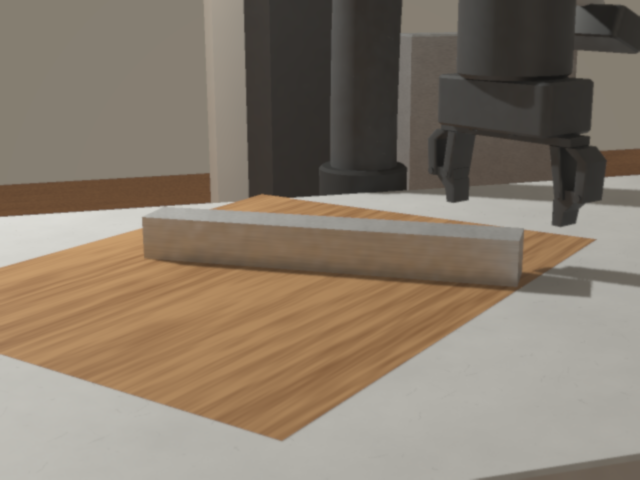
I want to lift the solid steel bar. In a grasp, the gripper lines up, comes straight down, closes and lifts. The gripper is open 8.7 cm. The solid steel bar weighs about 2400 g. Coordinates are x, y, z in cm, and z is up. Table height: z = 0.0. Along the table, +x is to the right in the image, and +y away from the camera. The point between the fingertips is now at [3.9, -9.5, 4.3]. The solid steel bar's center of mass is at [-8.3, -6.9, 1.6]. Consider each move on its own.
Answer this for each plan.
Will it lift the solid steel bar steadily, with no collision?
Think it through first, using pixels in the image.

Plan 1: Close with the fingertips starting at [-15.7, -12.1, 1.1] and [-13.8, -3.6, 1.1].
Open fingertips: [216, 270] and [253, 239]
Their height above the table: 1.1 cm
Way in: a finger hits the solid steel bar at [242, 212].
Answer: No

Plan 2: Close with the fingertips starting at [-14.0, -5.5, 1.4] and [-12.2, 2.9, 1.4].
Open fingertips: [248, 241] and [279, 215]
Their height above the table: 1.4 cm
Way in: a finger hits the solid steel bar at [258, 219].
Answer: No
